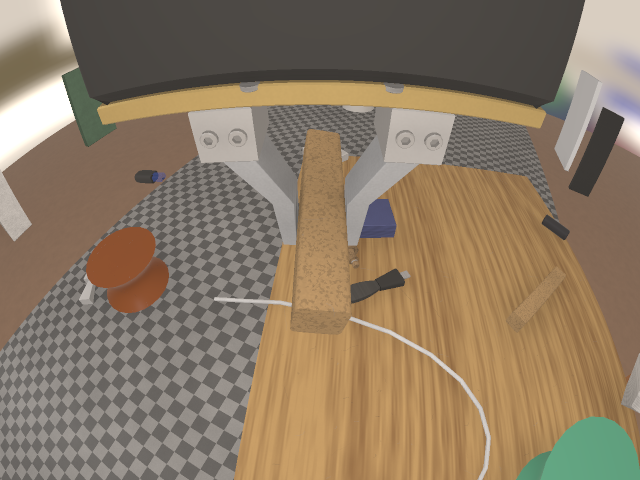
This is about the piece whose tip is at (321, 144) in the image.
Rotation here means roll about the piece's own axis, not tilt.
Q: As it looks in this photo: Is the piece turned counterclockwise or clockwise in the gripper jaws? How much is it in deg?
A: Clockwise, 10°

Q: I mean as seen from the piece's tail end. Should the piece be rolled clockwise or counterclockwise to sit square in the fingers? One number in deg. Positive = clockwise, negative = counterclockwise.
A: -10
